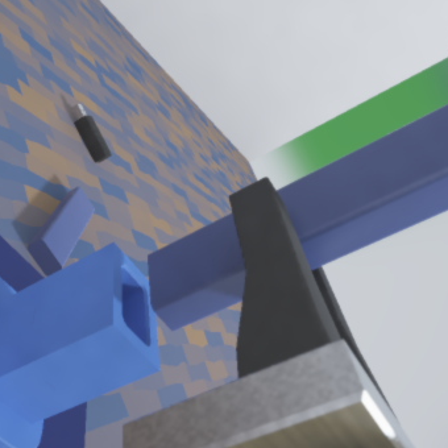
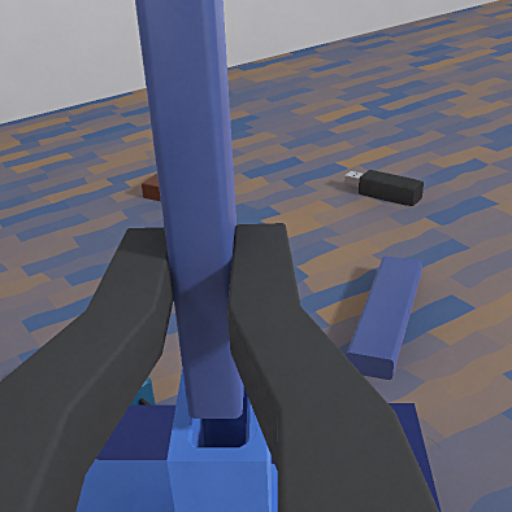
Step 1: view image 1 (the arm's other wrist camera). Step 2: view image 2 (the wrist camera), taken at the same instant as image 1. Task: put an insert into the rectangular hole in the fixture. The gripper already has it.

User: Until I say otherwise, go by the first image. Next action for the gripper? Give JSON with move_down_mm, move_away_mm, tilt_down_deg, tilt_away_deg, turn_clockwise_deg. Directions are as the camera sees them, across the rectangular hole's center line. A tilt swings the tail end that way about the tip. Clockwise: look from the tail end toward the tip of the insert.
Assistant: {"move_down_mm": 0.0, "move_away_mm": 0.1, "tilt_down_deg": 0, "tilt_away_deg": 0, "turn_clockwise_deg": 0}
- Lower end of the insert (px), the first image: [160, 291]
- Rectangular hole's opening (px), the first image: [135, 303]
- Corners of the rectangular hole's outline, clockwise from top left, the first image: [123, 262], [146, 288], [149, 346], [123, 320]
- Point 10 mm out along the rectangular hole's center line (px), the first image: [168, 288]
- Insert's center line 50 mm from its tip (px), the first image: [345, 204]
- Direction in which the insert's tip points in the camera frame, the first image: [-0.83, 0.45, 0.34]
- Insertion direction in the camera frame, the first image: [-0.83, 0.45, 0.34]
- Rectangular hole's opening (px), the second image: [220, 411]
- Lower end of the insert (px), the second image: [217, 385]
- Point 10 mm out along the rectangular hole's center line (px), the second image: [217, 377]
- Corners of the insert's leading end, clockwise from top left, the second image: [196, 356], [245, 356], [242, 418], [187, 418]
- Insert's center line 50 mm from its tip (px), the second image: [198, 174]
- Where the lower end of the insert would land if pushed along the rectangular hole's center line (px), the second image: [220, 411]
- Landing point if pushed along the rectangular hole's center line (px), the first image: [135, 303]
